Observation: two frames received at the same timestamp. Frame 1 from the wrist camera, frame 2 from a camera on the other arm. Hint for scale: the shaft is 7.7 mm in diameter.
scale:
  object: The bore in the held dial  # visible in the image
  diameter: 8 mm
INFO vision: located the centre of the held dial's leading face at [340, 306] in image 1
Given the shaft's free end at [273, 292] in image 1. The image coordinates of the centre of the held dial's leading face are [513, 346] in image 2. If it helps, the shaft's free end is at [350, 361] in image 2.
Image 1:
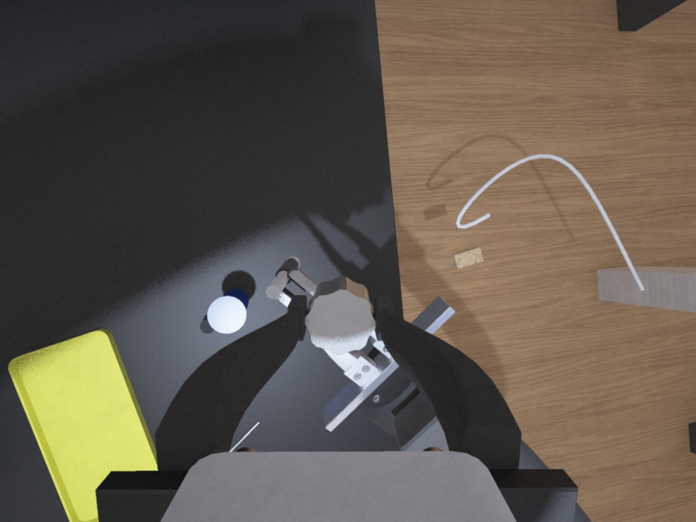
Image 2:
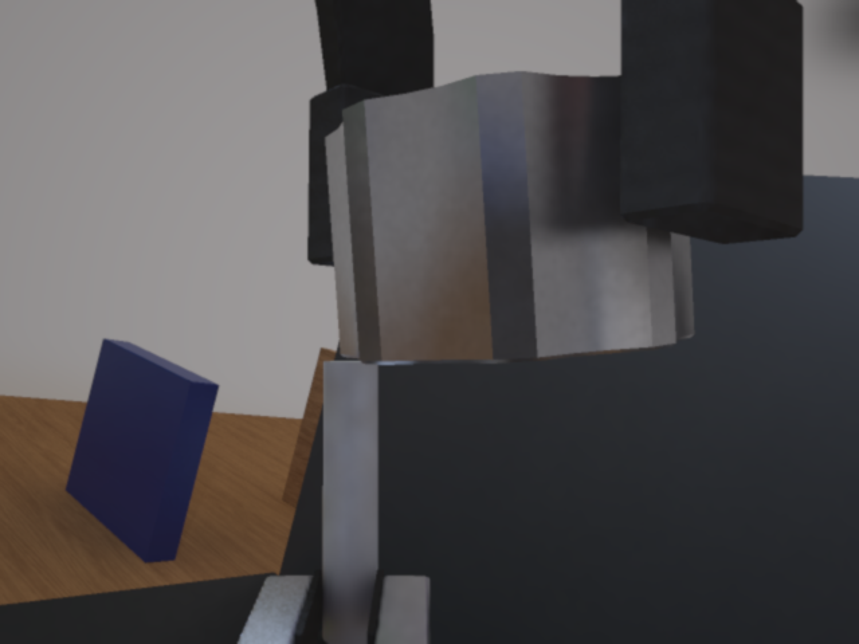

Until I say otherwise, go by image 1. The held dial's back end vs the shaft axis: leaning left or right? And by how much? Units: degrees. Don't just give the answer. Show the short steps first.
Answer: Leading end at [340, 306]
20 mm back along its center line: [340, 322]
If it were straight, that would be at [340, 318]
The difference has a component of 1.0 px right
At about 2.07 px/mm, that's 1.0 / 2.07 = 0.5 mm
Its back end leans asin(0.5 / 20) = 1° that way, so its leading end points left
So: 1 deg right
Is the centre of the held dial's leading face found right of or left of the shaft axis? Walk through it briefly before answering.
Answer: Leading end at [340, 306], shaft at [273, 292]
Gap along the axis ≈ 2.5 mm
Pushed straight on, it lands at [340, 305]
Its miss has a component of 68.3 px right
Scale that way ≈ 1.87 px/mm
Offset = 68.3 / 1.87 = 36.5 mm
So: right
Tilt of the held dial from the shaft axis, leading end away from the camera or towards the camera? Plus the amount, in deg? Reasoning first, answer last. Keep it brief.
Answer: If it were straight, the held dial would be seen about 17° from end-on
It's seen about 22° from end-on
Its back end leans 22 - 17 = 5° away from the camera, so its leading end points towards the camera
So: 5 deg towards
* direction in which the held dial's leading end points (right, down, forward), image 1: [-0.01, -0.26, 0.97]
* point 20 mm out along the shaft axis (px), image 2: [351, 220]
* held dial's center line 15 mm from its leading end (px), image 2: [504, 192]
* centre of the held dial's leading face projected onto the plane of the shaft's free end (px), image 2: [513, 371]
